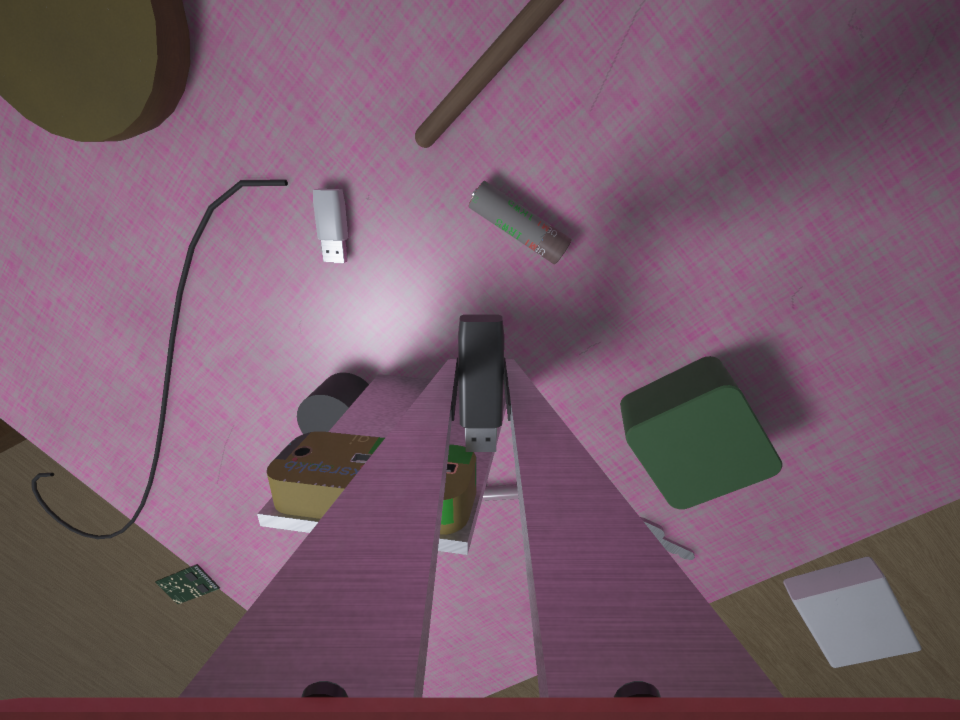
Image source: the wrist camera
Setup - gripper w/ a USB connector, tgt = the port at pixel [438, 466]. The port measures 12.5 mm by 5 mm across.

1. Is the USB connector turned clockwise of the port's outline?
No.
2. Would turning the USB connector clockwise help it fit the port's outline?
Yes.
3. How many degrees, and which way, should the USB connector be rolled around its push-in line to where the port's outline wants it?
10.3° clockwise.
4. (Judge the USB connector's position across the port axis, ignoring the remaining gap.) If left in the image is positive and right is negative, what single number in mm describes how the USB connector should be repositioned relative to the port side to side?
+16.3 mm
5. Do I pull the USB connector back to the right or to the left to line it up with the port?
left
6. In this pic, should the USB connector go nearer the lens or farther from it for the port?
Nearer
